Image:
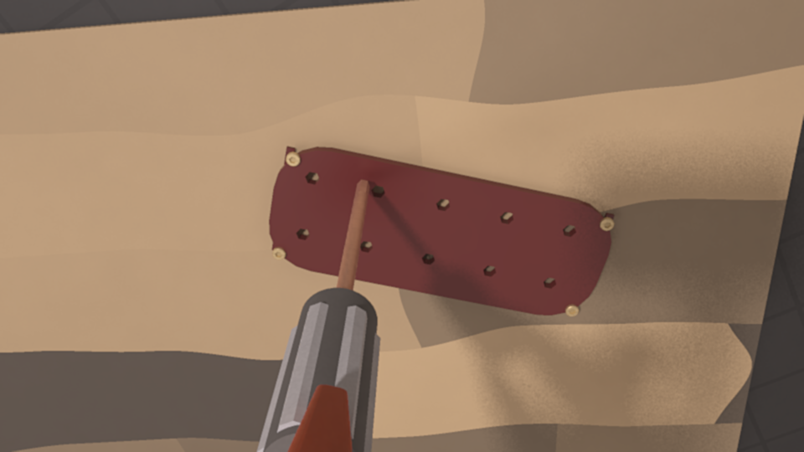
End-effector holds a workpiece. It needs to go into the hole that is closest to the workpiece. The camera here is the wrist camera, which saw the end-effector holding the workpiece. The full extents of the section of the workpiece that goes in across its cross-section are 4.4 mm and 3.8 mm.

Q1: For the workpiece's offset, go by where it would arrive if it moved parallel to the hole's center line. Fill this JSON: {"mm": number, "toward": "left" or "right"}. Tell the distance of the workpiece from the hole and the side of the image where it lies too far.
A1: {"mm": 5, "toward": "left"}
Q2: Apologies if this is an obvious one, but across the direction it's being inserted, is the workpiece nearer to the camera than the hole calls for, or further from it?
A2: nearer
